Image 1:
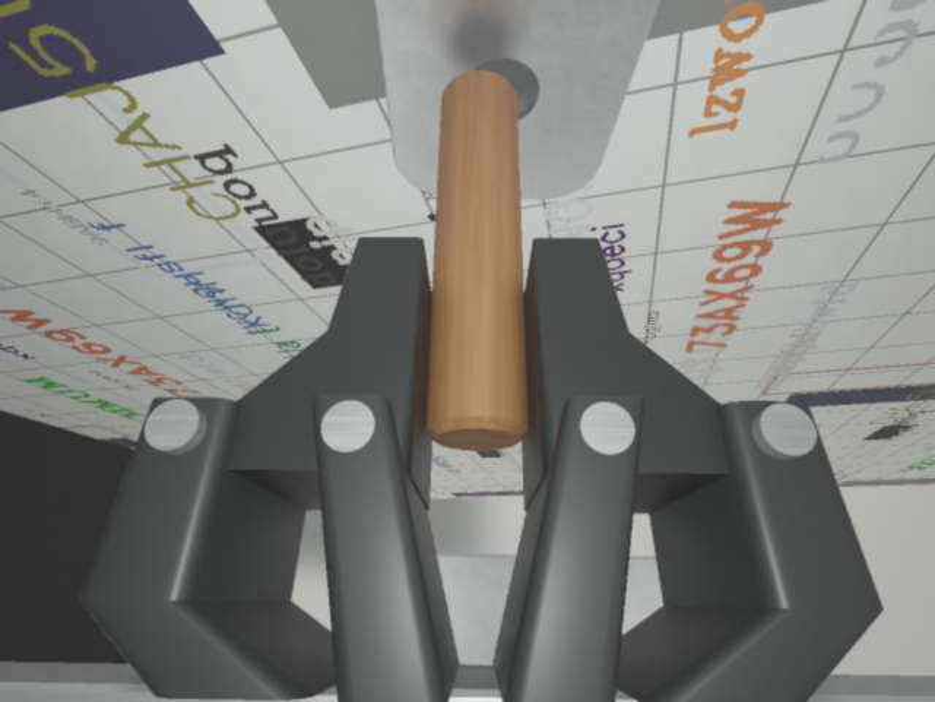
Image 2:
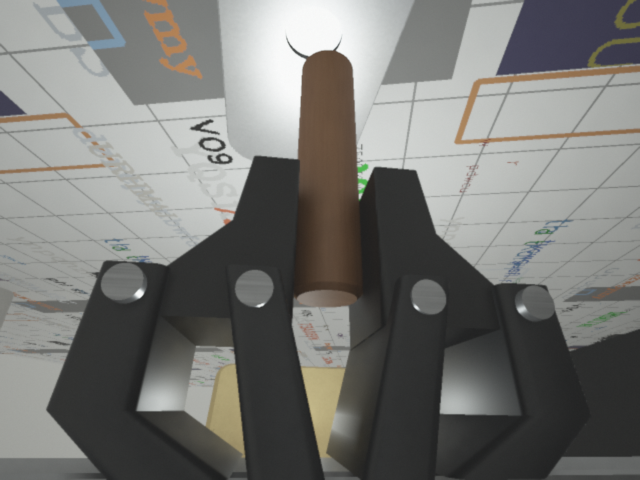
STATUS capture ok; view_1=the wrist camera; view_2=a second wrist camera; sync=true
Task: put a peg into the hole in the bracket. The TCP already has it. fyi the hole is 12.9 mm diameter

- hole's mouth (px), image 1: [501, 93]
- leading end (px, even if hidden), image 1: [479, 99]
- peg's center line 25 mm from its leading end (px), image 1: [478, 229]
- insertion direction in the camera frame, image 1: [0.01, -0.91, 0.41]
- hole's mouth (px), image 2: [313, 35]
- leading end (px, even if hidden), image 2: [327, 70]
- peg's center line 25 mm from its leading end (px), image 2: [327, 156]
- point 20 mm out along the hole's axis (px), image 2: [312, 99]
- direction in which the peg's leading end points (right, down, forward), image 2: [0.01, -0.90, 0.44]
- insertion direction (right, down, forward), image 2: [0.01, -0.90, 0.44]
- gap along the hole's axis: 6.0 mm
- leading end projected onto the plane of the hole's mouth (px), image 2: [327, 52]
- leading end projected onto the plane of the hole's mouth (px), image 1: [479, 73]
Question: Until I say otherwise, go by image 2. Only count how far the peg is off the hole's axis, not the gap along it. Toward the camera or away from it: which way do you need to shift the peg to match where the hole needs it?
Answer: Toward
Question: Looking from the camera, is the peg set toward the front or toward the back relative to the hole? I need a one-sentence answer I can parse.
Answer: It is set toward the back.
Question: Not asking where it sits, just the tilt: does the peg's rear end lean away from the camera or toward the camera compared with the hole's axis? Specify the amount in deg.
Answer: 0 degrees
